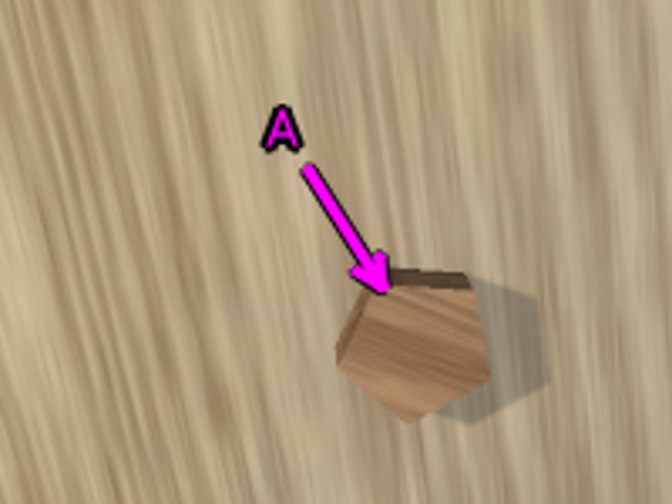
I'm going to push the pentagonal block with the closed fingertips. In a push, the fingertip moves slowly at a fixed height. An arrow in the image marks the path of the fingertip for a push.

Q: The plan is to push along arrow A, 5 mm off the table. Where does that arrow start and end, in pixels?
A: From [308, 169] to [382, 286]

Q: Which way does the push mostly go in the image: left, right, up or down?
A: down

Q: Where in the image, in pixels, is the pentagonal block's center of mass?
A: [414, 340]

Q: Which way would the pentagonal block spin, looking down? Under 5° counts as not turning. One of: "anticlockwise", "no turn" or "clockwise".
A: no turn
